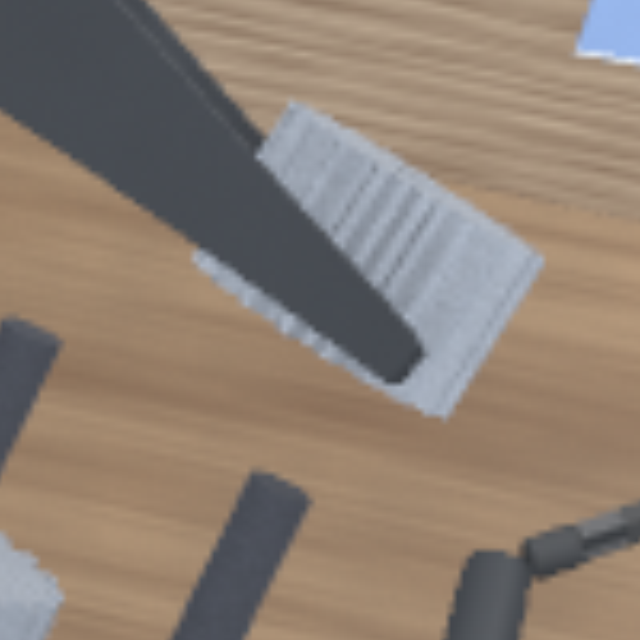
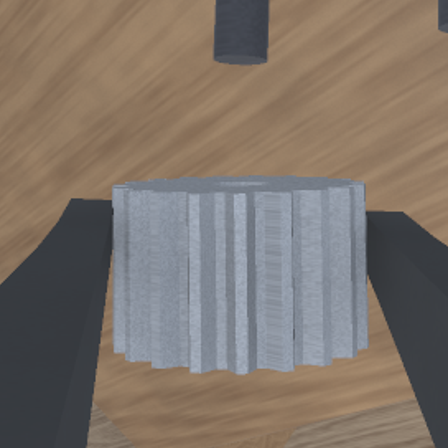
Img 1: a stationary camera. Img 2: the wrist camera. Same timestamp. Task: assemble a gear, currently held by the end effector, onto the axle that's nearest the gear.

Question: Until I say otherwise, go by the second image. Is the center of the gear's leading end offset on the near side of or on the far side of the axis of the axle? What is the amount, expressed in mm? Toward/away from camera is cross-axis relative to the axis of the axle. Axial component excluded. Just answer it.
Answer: 4 mm to the near side
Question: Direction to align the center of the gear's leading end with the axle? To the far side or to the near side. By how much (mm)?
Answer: 4 mm to the far side
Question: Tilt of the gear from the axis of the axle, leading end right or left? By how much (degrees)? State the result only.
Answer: 2.9 degrees left
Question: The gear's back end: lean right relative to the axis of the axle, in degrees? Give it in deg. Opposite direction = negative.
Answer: 2.9
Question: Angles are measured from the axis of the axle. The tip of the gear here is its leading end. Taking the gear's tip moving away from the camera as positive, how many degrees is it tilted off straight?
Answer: -7.8°
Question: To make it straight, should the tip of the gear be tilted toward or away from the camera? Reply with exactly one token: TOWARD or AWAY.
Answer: AWAY
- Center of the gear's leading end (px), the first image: (320, 338)
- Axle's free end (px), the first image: (281, 486)
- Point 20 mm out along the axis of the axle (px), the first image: (350, 343)
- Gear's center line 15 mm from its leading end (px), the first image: (384, 235)
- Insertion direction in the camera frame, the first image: [-0.44, 0.89, 0.10]
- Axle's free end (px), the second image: (240, 60)
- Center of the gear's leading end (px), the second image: (238, 183)
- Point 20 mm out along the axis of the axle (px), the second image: (235, 191)
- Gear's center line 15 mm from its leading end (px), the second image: (240, 286)
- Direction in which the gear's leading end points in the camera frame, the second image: [-0.01, -1.00, 0.06]
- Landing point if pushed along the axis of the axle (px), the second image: (243, 55)
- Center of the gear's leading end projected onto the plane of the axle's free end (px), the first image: (253, 474)
